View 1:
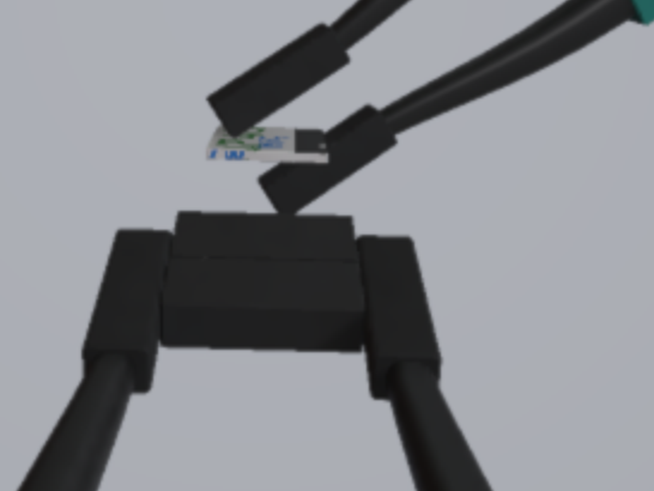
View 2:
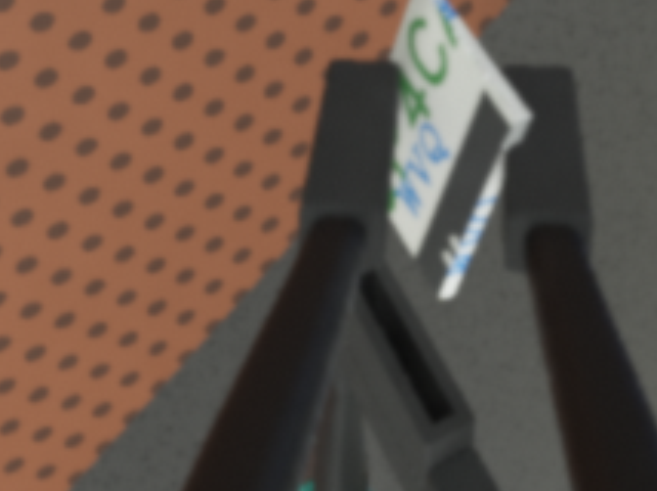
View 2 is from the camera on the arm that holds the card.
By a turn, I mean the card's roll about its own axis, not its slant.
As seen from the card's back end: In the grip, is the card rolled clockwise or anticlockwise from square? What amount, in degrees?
32 degrees anticlockwise
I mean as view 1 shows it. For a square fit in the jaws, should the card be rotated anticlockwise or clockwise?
Anticlockwise
